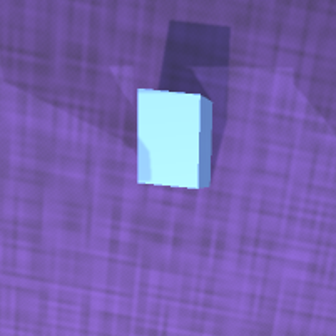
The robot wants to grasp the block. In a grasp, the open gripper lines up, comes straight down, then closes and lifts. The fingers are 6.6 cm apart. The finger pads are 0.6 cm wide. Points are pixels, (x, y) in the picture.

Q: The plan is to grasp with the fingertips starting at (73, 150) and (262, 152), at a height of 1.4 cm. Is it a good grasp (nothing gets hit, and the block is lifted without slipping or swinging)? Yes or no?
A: Yes
